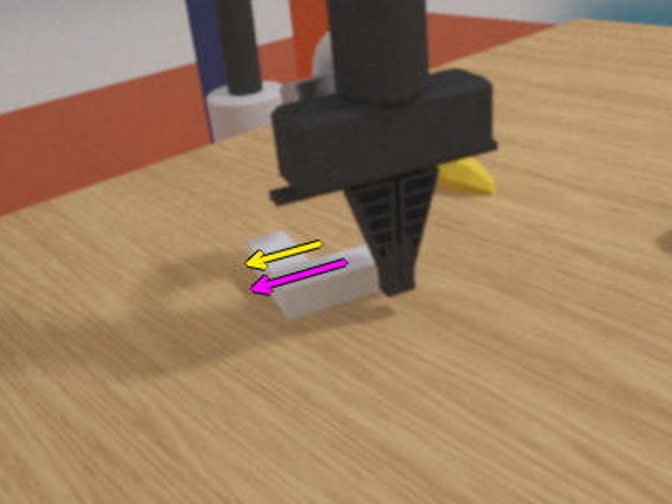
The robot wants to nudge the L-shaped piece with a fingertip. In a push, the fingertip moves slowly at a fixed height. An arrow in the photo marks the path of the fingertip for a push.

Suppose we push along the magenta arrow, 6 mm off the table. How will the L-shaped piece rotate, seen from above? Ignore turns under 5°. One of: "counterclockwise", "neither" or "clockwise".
counterclockwise
